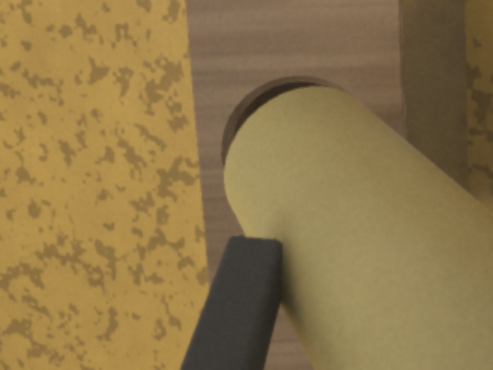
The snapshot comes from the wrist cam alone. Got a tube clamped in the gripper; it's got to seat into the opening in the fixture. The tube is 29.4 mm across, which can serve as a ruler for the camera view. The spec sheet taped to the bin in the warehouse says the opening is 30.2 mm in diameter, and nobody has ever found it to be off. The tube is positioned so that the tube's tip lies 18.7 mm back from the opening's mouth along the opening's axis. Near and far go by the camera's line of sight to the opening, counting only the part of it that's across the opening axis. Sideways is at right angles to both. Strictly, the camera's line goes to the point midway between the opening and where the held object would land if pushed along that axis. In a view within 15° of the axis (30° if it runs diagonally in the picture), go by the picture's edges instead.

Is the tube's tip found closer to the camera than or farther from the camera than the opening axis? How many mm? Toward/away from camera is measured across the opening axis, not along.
Closer, 6 mm

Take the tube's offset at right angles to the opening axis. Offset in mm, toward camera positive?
6 mm

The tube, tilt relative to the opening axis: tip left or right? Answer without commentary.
Left

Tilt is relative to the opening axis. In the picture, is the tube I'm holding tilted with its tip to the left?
Yes
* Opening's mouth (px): [301, 153]
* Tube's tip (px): [305, 163]
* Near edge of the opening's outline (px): [327, 89]
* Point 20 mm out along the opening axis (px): [284, 193]
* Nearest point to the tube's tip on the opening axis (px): [285, 190]
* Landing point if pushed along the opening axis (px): [318, 129]
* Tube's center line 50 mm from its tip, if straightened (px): [236, 342]
